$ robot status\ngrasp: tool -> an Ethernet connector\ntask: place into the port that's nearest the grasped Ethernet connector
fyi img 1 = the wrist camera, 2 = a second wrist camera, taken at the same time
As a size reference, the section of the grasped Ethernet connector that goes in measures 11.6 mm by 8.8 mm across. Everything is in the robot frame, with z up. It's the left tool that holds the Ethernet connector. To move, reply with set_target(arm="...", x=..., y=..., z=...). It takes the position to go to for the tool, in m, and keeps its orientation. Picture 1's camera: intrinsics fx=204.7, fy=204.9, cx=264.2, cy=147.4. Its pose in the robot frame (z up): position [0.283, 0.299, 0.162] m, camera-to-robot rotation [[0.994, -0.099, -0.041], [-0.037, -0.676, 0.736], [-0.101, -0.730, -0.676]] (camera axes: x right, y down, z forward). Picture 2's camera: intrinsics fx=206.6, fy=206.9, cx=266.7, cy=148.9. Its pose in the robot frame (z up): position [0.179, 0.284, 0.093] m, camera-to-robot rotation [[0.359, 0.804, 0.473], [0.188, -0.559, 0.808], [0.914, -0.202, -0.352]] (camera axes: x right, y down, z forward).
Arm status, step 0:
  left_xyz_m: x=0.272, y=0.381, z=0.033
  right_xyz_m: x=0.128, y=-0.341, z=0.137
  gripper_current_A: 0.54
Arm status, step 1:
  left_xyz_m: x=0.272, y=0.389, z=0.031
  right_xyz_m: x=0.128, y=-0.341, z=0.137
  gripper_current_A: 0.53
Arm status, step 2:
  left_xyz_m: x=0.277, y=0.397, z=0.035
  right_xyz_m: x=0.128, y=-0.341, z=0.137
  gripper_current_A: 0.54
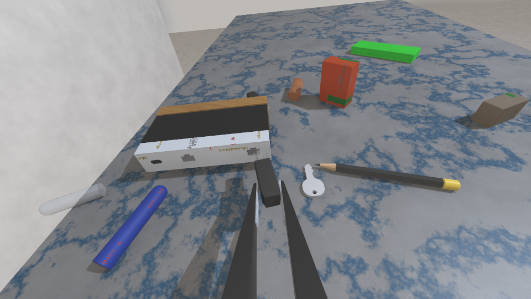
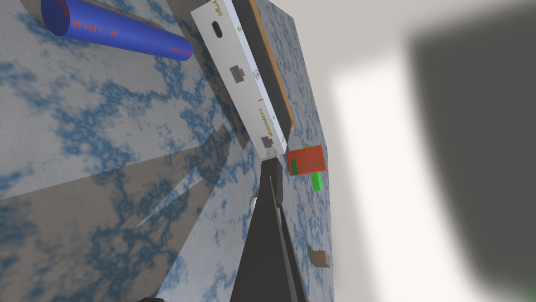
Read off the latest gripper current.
0.54 A
